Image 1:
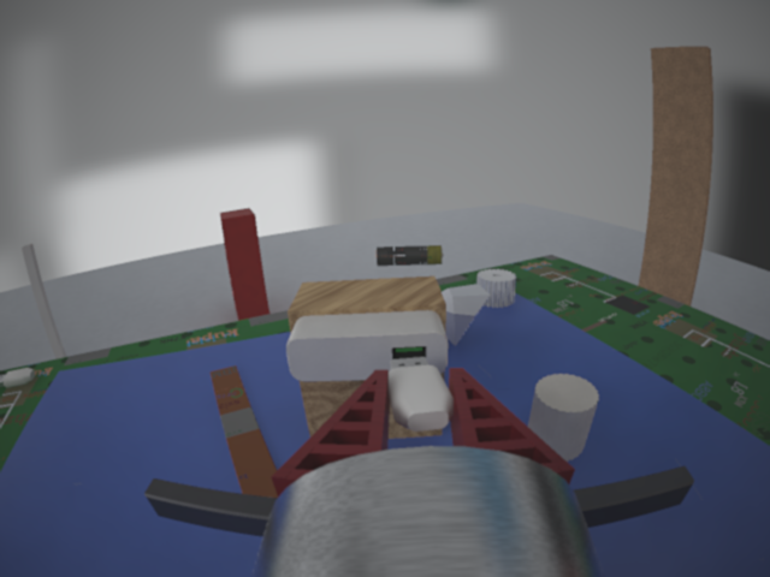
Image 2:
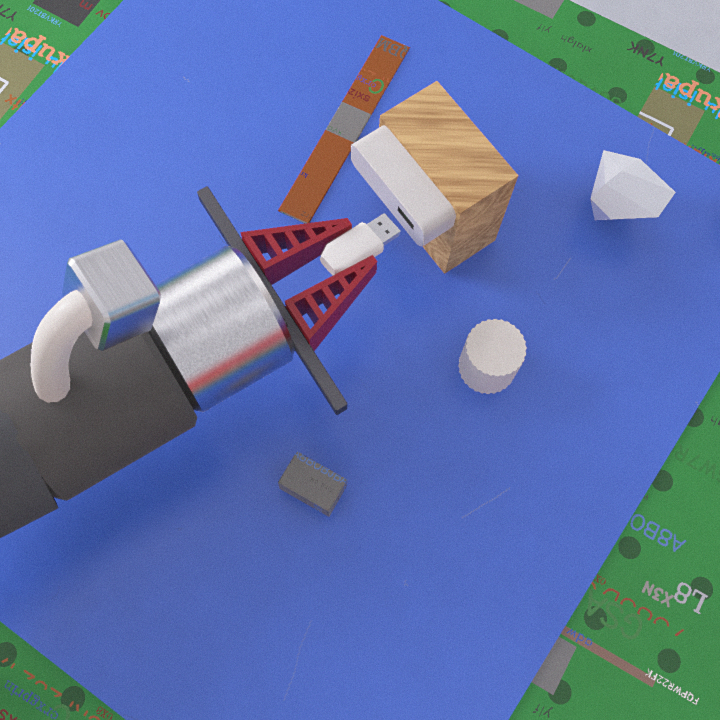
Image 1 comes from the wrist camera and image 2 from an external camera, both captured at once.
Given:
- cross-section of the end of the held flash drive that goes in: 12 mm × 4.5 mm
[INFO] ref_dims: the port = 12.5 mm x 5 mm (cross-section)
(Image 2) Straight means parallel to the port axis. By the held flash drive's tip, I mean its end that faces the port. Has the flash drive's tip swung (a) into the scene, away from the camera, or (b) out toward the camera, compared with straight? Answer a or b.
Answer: a

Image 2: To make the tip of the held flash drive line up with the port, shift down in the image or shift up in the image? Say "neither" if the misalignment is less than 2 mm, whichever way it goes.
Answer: neither

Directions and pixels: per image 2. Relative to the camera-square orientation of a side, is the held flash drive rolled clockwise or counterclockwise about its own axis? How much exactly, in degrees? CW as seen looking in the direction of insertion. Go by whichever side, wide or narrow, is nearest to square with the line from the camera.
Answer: 21° counterclockwise
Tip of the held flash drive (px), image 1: [407, 364]
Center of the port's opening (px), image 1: [409, 352]
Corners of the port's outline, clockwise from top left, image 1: [391, 347], [426, 345], [426, 357], [392, 359]
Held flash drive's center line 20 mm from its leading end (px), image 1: [416, 389]
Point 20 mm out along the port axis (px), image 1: [413, 384]
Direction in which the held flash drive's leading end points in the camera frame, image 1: [-0.08, -0.19, 0.98]
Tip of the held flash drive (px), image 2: [391, 224]
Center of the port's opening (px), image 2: [405, 218]
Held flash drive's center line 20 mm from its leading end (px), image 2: [359, 245]
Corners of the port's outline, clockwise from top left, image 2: [398, 205], [414, 225], [413, 230], [397, 210]
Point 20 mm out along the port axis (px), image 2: [370, 240]
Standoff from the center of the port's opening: 7.2 mm
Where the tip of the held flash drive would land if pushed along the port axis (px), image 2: [404, 216]
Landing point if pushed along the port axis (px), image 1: [406, 353]

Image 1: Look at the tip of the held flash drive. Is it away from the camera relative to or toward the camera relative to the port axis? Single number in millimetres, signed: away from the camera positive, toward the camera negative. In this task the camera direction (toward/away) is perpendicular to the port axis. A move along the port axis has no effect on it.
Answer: 0.2
